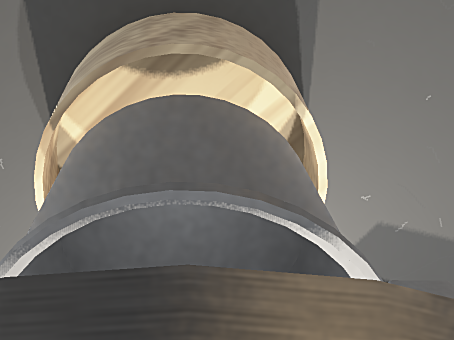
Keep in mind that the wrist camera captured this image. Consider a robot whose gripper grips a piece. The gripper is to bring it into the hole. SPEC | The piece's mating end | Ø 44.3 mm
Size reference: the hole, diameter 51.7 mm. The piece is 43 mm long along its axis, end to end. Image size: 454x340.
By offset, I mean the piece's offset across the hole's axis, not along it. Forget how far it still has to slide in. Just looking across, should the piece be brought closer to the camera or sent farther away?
farther away

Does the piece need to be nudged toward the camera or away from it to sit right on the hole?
Away from it

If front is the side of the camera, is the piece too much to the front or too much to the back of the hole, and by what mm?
Too much to the front, 0.8 mm.
